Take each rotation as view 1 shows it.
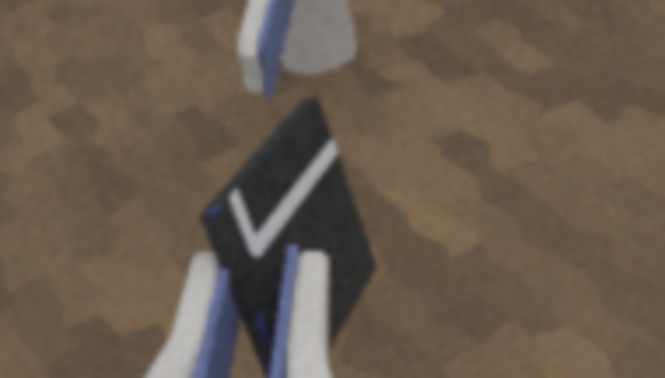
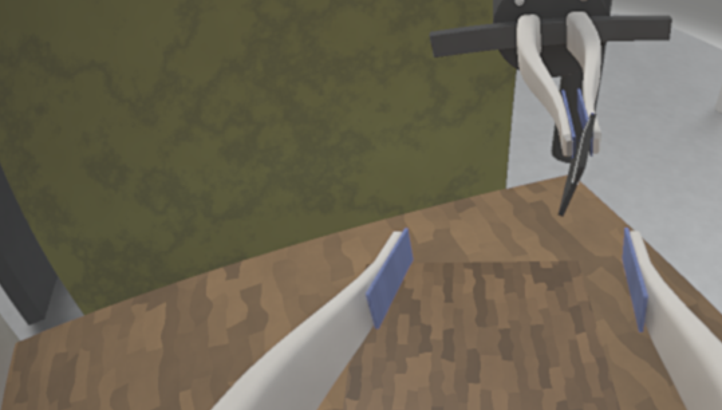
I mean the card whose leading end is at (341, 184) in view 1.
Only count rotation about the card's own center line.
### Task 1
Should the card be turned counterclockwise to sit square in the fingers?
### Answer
no

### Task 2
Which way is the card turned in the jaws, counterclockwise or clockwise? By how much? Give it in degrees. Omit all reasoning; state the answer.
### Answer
counterclockwise, 18°
